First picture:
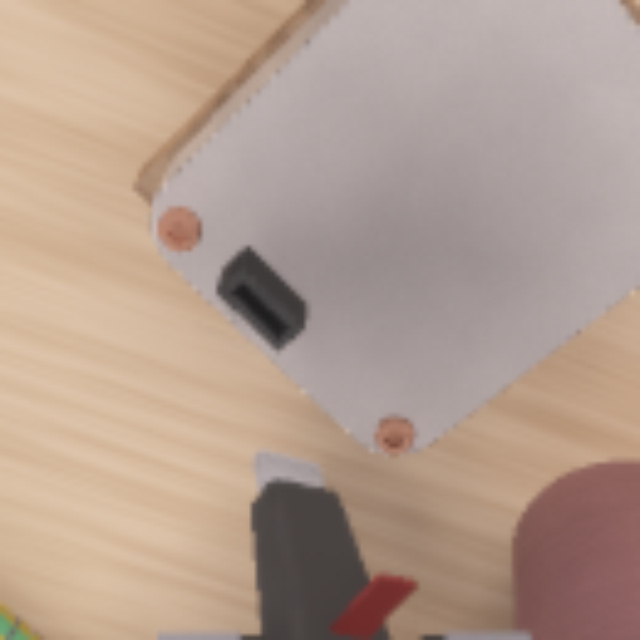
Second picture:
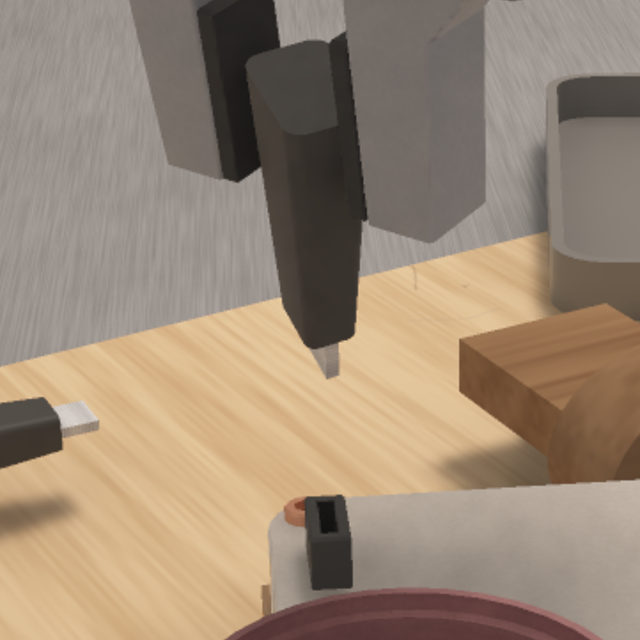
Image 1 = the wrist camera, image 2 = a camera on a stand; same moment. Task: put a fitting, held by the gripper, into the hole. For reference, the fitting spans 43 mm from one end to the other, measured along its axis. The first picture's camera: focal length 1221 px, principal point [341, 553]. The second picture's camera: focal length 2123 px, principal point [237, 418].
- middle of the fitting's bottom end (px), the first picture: [286, 460]
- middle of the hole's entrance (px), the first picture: [260, 311]
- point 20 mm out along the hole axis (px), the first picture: [245, 381]
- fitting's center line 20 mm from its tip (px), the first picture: [315, 592]
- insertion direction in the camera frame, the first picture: [0.04, -0.59, 0.80]
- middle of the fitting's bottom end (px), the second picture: [320, 356]
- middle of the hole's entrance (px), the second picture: [327, 516]
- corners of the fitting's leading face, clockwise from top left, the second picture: [302, 337], [314, 333], [339, 375], [326, 379]
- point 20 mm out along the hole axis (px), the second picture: [322, 381]
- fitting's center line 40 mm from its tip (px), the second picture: [308, 104]
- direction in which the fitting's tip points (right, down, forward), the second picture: [0.06, 0.68, 0.74]
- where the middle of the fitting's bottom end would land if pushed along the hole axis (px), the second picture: [327, 547]
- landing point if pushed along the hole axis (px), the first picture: [300, 355]

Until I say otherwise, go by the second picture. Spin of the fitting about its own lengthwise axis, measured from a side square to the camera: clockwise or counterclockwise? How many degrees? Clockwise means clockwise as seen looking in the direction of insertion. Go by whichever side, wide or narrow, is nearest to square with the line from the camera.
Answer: counterclockwise, 19.9 degrees

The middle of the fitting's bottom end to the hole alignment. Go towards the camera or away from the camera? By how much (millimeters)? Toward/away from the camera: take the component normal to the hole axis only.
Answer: away, 8.5 mm

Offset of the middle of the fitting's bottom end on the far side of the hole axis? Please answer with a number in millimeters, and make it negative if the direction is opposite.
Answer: -8.5

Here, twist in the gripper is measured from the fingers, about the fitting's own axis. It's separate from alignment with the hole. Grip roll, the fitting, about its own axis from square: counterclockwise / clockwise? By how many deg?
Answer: clockwise, 30.8 degrees

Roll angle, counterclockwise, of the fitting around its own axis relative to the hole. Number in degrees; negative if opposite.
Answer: 17.2

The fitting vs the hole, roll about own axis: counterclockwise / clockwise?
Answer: counterclockwise

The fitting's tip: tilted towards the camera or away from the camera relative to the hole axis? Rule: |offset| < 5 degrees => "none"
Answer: away

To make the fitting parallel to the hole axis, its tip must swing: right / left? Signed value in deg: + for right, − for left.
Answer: -0.6

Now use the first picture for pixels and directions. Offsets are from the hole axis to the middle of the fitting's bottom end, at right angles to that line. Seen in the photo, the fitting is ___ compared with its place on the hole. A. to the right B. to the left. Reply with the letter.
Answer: A

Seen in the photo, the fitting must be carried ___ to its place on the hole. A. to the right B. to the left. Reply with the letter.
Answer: B
